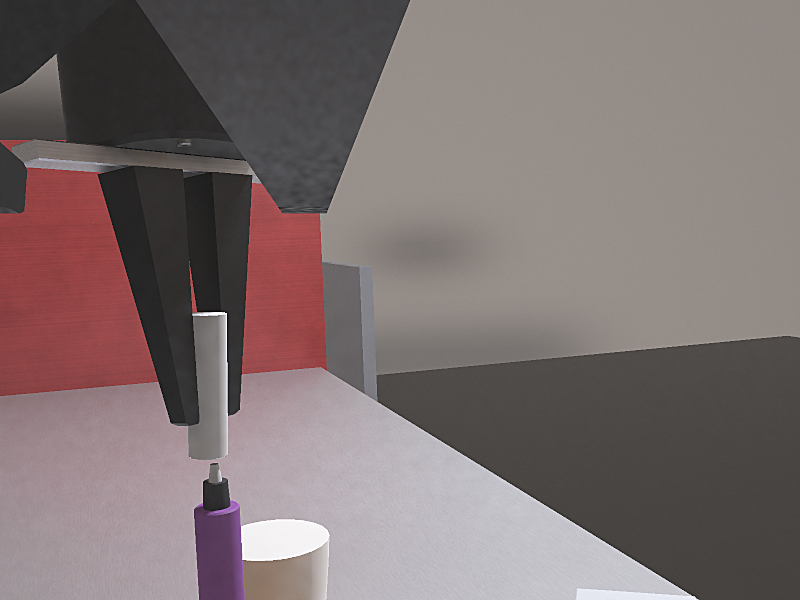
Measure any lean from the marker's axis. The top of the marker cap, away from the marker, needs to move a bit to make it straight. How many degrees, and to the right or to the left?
3° to the left

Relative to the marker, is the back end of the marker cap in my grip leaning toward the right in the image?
Yes

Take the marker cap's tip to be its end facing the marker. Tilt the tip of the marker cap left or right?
Right

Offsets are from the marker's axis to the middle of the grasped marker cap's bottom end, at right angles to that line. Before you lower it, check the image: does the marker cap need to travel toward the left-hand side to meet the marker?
No
